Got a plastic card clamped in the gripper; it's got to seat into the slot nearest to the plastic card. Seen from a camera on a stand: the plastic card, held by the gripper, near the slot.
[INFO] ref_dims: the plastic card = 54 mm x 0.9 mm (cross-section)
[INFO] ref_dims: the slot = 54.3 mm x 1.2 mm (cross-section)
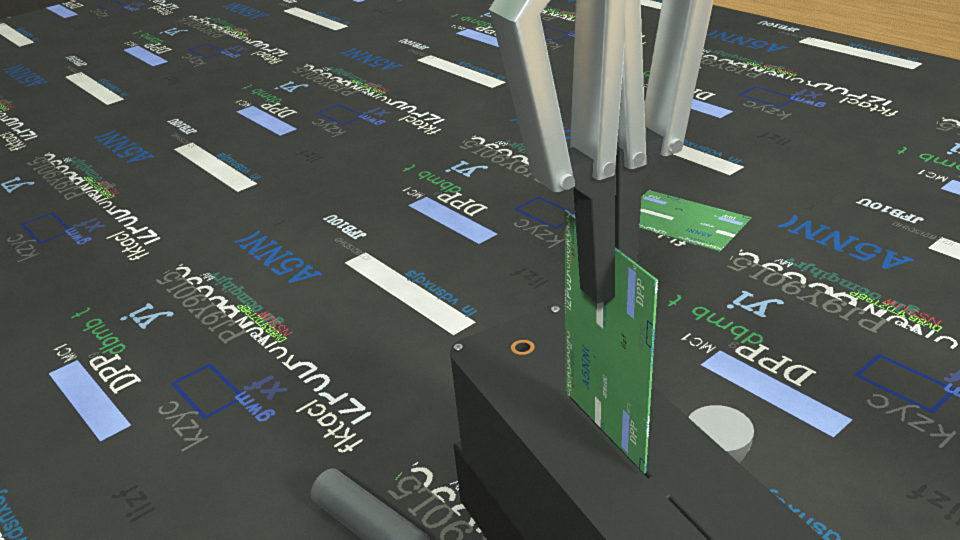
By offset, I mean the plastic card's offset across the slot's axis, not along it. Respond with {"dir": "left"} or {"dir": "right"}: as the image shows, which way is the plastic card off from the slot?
{"dir": "left"}
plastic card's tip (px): (603,430)
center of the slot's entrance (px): (607,433)
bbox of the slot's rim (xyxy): [569, 396, 648, 475]
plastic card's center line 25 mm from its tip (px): (604,380)
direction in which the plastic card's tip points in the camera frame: [0.05, 0.84, 0.54]
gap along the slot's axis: 2.2 mm
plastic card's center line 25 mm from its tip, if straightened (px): (603,381)
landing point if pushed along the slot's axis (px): (603,434)
